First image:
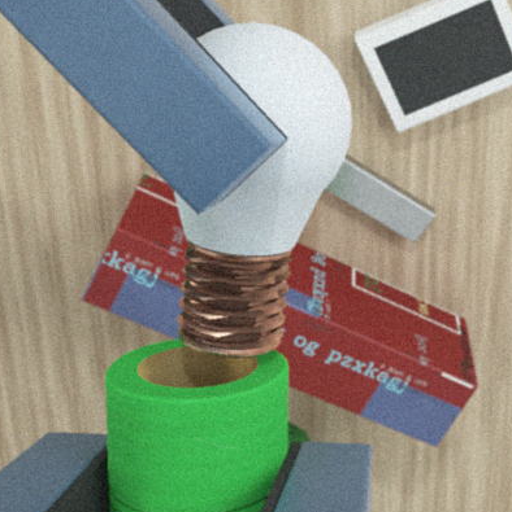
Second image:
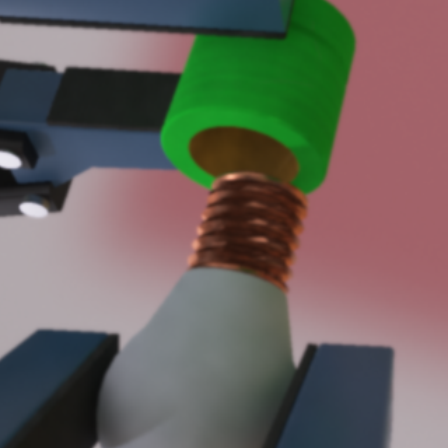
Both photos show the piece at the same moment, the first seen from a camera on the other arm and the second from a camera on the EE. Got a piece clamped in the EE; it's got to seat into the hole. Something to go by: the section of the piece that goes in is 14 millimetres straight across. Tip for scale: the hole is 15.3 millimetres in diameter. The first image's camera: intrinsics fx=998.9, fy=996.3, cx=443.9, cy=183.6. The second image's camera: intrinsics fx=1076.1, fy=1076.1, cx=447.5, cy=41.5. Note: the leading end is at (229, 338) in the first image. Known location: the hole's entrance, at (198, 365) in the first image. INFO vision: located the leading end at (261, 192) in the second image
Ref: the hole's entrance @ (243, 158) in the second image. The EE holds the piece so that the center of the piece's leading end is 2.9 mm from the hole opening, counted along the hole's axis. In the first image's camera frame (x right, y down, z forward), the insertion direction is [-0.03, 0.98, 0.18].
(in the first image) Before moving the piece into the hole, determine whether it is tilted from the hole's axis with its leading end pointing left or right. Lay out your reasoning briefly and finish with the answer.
Leading end at (229, 338)
30 mm back along its center line: (254, 117)
If it were straight, that would be at (227, 113)
The difference has a component of 26.0 px right
At about 8.06 px/mm, that's 26.0 / 8.06 = 3.2 mm
Its rear end leans asin(3.2 / 30) = 6° that way, so its leading end points left
Answer: left

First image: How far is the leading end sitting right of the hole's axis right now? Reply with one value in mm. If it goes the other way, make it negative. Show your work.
Leading end at (229, 338), hole at (198, 365)
Gap along the axis ≈ 2.9 mm
Pushed straight in, it lands at (229, 358)
Its miss has a component of 31.3 px right
Scale that way ≈ 7.8 px/mm
Offset = 31.3 / 7.8 = 4.0 mm
Answer: 4.0

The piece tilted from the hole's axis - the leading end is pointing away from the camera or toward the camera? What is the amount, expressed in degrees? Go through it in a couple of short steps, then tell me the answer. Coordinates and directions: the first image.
If it were straight, the piece would be seen about 71° from end-on
It's seen about 67° from end-on
Its rear end leans 71 - 67 = 4° toward the camera, so its leading end points away from the camera
Answer: away, 4°

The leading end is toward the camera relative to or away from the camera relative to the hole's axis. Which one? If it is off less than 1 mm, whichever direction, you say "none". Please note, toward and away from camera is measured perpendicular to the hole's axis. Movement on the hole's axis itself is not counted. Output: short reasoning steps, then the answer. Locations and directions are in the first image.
The first image: leading end at (229, 338), hole at (198, 365)
The second image: leading end at (261, 192), hole at (243, 158)
Let g be the gap along the axis, d the offset away from the first image's camera, and s the offset to the right in the first image
s ≈ 4.0 mm
In the first image it looks 3.3 mm out along the axis: 0.94 g + 0.35 d - 0.01 s = 3.3
In the second image it looks 3.6 mm across the axis (right is positive): 0.86 d + 0.51 s = 3.6
Solving: g = 2.9 mm, d = 1.8 mm
Answer: away
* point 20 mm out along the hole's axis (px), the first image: (196, 216)
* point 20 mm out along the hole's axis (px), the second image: (204, 291)
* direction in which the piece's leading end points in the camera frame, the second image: [0.16, -0.83, 0.53]
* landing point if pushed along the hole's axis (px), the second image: (266, 174)

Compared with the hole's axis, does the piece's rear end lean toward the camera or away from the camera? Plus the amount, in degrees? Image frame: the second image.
away, 7°
